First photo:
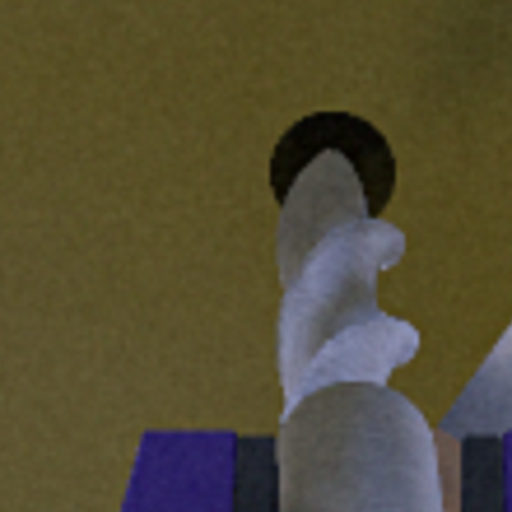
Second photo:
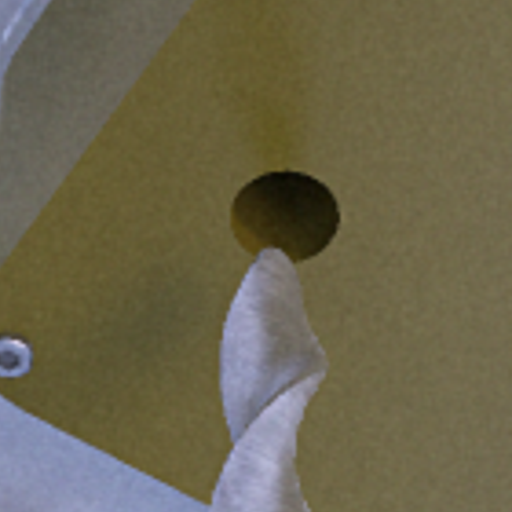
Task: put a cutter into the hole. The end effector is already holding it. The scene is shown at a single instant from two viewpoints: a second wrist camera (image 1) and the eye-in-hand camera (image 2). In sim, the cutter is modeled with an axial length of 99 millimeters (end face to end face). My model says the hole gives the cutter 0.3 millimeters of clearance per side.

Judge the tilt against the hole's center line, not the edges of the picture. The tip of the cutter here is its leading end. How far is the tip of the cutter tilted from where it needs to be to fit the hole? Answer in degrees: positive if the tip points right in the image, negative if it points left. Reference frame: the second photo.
+2°
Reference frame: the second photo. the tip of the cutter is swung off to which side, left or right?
right
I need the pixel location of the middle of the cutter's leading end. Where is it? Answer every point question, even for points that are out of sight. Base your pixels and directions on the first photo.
(338,208)
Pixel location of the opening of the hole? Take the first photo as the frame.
(332,172)
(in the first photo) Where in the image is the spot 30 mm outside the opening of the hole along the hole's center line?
(324,271)
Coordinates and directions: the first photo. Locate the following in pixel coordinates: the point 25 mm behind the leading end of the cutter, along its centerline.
(345,305)
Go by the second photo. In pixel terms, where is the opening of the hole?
(284,217)
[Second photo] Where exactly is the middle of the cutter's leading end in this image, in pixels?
(278,291)
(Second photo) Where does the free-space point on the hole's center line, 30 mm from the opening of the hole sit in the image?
(286,432)
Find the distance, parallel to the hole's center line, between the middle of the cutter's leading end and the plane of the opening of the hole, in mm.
11.2 mm
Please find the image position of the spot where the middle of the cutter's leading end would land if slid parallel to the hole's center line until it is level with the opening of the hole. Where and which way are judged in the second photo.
(277,216)
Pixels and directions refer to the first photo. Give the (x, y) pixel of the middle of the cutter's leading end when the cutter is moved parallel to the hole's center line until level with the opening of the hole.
(340,174)
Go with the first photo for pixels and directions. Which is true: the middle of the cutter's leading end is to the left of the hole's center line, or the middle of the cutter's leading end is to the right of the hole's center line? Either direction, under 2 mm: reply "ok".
ok
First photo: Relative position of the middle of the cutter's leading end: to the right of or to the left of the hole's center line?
Right
